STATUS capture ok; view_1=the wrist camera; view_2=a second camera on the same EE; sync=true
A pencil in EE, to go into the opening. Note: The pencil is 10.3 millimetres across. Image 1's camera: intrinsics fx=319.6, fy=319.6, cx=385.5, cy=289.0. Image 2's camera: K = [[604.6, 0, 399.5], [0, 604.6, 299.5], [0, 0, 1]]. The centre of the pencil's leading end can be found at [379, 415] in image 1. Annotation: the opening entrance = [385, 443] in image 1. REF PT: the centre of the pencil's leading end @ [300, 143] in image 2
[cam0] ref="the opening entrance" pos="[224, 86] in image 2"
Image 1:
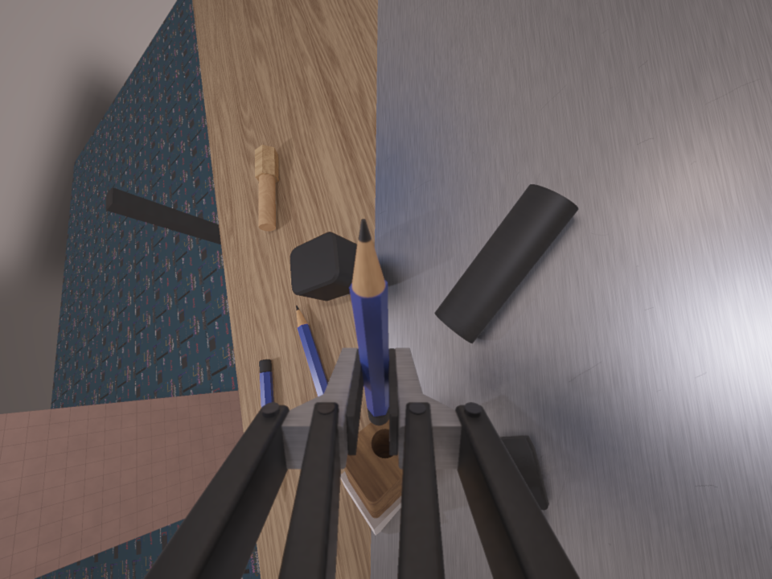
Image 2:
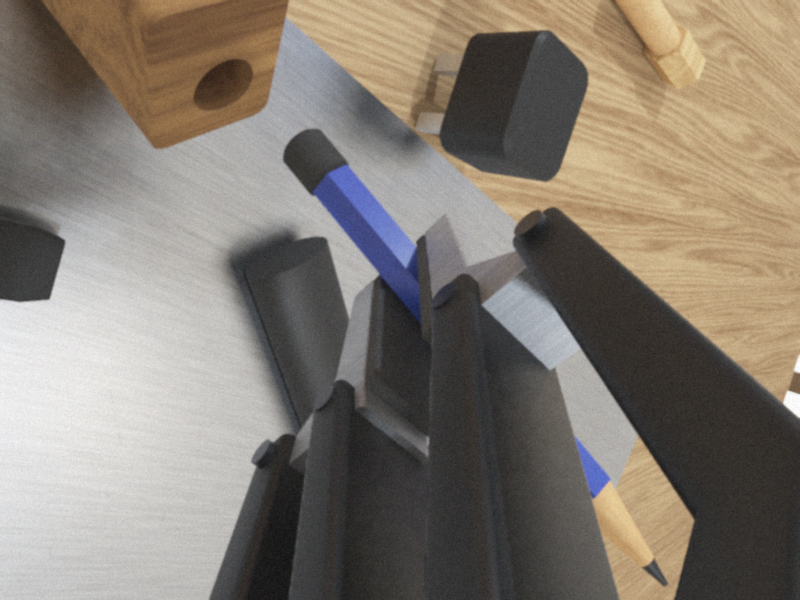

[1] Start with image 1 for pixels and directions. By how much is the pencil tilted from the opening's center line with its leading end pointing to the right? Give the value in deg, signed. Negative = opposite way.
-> +1
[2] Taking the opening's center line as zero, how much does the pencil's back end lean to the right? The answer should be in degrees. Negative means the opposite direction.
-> -1
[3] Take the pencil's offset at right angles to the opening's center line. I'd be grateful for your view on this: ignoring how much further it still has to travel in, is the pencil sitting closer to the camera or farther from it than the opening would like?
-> farther
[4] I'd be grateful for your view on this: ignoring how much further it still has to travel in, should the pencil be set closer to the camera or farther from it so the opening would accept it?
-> closer
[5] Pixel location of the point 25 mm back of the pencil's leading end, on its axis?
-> [377, 392]
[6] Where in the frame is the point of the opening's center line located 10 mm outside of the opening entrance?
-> [385, 436]
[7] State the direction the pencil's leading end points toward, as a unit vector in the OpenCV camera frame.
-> [0.02, 0.68, 0.74]
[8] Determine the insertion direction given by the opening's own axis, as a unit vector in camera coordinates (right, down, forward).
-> [0.01, 0.68, 0.74]
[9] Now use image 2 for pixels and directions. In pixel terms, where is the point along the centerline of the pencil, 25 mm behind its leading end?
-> [373, 232]
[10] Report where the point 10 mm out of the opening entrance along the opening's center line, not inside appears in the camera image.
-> [252, 122]
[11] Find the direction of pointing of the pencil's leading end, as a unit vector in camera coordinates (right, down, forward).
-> [-0.63, -0.76, 0.15]
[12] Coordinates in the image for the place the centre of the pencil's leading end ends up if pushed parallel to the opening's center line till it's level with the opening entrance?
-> [252, 85]
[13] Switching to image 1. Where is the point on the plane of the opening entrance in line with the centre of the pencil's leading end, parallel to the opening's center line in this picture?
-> [379, 428]
